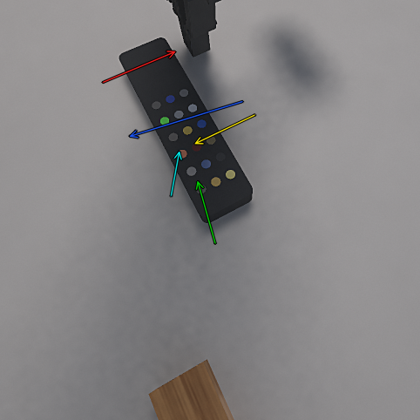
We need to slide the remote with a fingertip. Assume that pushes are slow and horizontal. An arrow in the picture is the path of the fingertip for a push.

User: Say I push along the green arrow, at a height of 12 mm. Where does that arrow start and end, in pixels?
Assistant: From (215, 243) to (197, 181)

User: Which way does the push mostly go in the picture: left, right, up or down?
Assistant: up

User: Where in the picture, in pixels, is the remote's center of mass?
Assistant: (182, 123)

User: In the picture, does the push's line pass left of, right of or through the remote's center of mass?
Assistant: Through it

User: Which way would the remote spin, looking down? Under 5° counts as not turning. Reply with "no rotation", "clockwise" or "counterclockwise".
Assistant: no rotation
